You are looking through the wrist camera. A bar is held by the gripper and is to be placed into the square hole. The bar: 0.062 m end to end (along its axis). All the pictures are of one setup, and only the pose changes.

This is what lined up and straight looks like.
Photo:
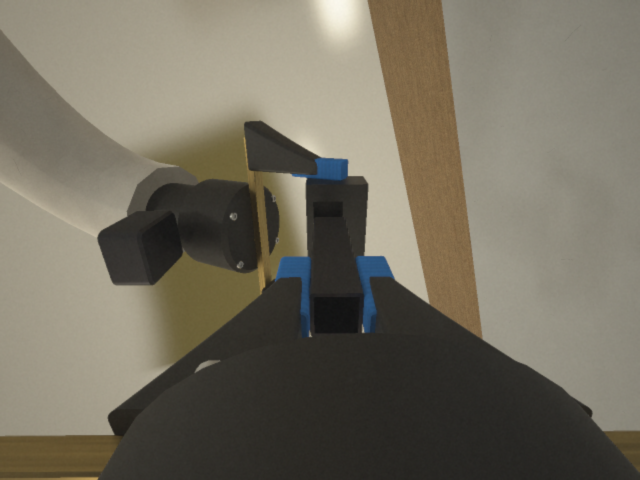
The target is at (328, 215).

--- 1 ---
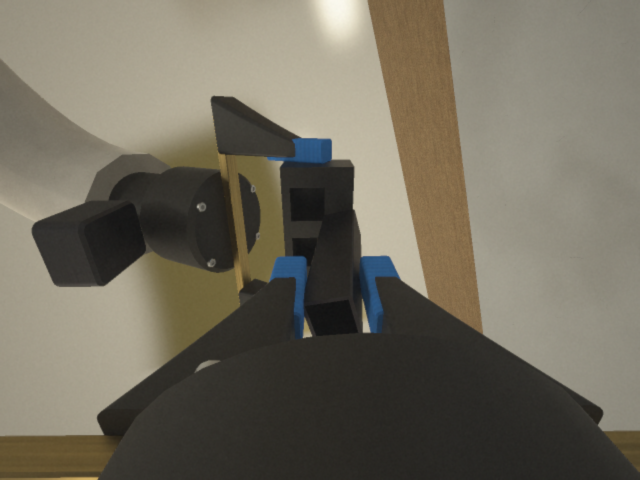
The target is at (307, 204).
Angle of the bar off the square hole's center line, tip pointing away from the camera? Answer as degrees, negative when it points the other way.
-4
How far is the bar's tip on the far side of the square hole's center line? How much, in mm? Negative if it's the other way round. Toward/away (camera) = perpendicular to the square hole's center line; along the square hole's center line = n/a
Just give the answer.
10.5
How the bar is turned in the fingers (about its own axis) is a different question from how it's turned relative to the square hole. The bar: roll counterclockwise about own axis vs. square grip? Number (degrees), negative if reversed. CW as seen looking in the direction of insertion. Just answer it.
15
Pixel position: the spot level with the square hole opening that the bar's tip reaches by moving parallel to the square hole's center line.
(341, 224)
